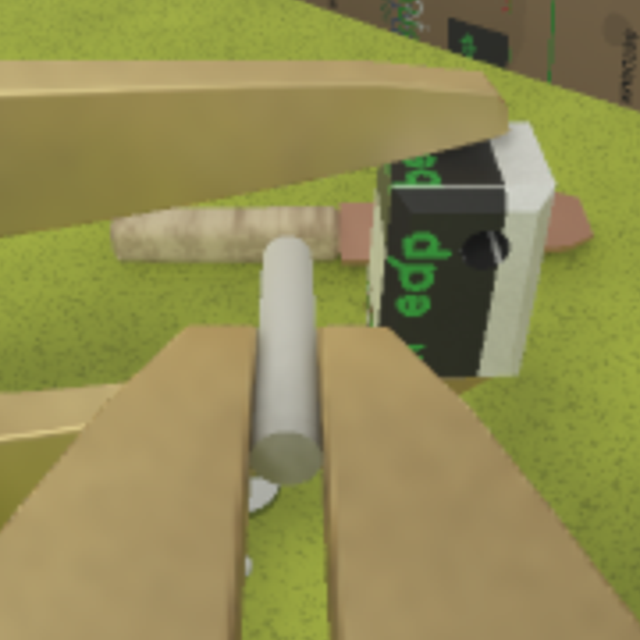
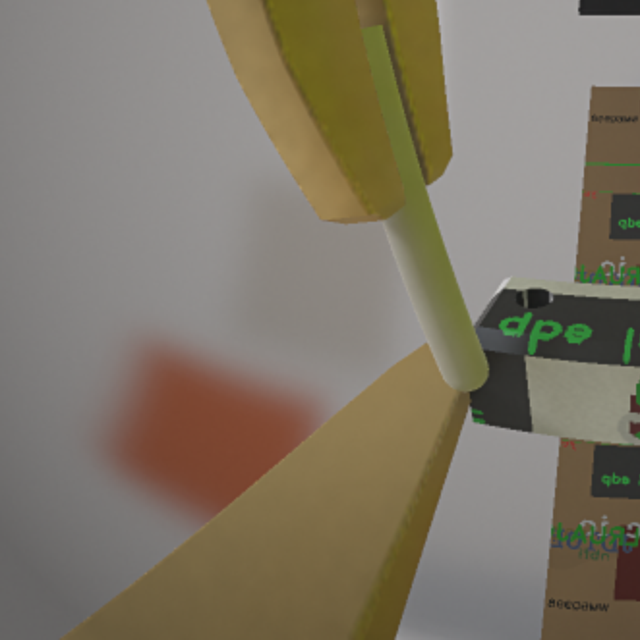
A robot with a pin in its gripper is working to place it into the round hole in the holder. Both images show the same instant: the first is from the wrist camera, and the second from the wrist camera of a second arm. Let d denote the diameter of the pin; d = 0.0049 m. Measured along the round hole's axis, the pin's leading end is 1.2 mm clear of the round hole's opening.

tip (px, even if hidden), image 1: (287, 250)
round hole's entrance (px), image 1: (485, 250)
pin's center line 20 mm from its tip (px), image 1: (286, 344)
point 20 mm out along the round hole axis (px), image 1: (520, 376)
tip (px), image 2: (472, 386)
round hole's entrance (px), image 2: (534, 297)
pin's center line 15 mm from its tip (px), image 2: (423, 262)
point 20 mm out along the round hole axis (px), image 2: (525, 158)
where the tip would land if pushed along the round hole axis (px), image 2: (473, 394)
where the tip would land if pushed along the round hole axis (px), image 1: (287, 243)
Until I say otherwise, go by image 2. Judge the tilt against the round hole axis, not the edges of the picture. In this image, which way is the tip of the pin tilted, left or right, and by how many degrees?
Right, 11 degrees
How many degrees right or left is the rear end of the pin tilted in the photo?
11° left.
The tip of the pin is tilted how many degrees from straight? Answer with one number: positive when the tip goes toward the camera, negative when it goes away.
+4°
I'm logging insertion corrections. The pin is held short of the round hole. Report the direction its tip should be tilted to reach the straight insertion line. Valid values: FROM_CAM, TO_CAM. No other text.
FROM_CAM
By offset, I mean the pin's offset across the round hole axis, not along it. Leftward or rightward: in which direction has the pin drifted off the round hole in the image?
Leftward
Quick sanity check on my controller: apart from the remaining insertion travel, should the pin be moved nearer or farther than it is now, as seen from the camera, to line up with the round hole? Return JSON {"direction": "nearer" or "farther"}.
{"direction": "farther"}
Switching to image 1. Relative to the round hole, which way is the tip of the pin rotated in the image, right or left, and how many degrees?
Left, 2 degrees
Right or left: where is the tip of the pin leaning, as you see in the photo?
left
